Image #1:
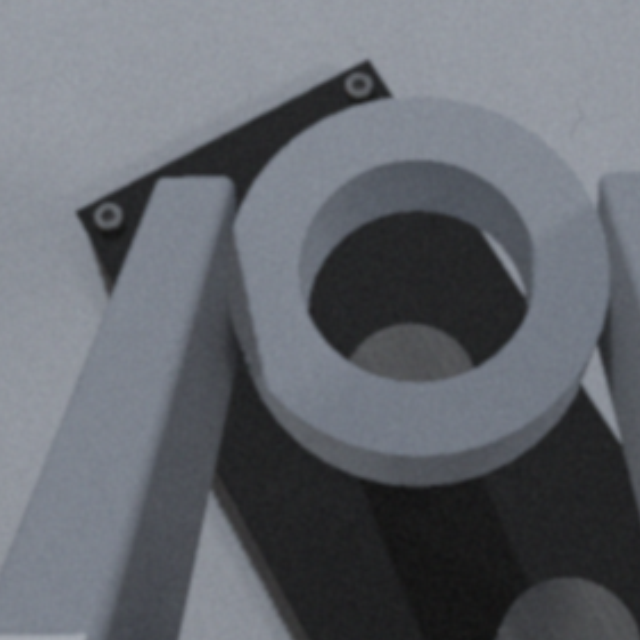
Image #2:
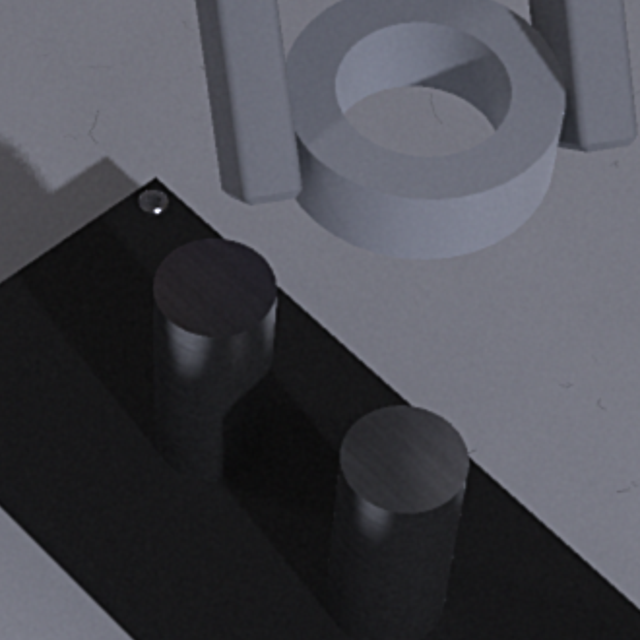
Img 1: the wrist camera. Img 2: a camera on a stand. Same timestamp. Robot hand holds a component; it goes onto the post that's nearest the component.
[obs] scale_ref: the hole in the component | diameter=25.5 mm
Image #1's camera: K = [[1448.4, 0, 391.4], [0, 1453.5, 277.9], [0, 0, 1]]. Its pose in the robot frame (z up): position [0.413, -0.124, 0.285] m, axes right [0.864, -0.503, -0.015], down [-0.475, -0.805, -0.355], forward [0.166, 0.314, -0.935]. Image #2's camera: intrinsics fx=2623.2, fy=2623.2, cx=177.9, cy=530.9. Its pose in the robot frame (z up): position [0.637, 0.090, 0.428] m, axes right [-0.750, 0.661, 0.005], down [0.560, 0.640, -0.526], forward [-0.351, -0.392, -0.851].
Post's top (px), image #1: [409, 387]
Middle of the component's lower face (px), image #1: [417, 311]
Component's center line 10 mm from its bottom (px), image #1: [417, 281]
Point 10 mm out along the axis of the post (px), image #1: [409, 369]
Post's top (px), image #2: [404, 458]
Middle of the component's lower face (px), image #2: [415, 151]
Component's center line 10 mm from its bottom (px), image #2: [421, 106]
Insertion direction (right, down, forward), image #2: [-0.01, 0.53, 0.85]
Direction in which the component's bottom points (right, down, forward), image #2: [-0.01, 0.53, 0.85]
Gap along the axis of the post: 67.3 mm
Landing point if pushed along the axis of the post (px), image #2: [383, 407]
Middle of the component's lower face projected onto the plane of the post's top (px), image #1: [416, 453]

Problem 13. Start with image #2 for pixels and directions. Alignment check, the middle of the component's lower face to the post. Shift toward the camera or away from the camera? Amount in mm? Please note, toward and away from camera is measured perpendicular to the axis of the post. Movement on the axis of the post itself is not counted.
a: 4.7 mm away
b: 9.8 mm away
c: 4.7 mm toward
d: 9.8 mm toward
d

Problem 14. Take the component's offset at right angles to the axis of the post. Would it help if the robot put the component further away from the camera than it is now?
No

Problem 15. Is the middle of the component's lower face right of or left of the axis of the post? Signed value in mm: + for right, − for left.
-4.7
